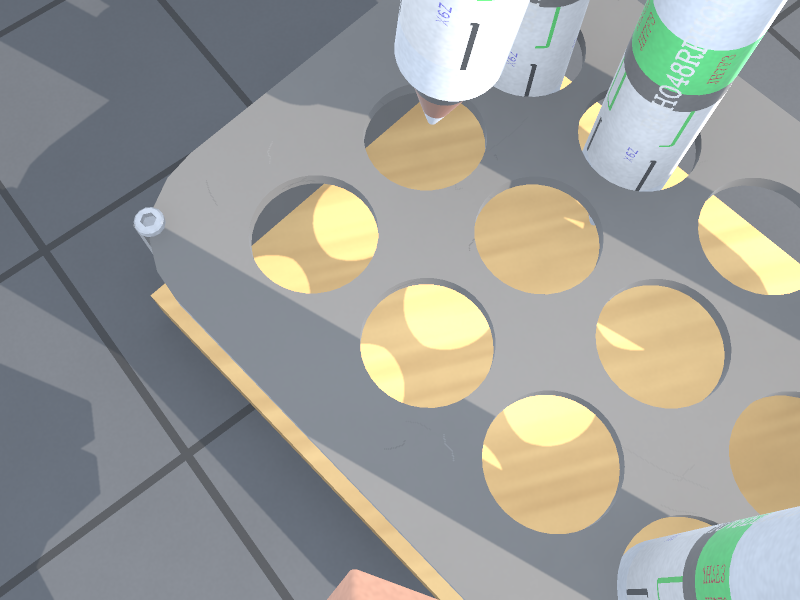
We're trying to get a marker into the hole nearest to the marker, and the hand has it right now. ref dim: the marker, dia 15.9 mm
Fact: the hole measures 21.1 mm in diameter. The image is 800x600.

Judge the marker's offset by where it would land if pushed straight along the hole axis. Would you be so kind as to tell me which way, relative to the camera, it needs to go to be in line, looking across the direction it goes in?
Toward the camera

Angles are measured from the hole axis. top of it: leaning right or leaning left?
right

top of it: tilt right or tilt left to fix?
left

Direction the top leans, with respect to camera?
Toward the camera.

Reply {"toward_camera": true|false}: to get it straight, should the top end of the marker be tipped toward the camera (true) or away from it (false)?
{"toward_camera": false}

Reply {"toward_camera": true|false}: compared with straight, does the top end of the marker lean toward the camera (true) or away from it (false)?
{"toward_camera": true}

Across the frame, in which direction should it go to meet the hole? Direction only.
left

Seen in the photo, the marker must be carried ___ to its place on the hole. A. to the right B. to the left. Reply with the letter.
B

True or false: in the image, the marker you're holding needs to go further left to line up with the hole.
True
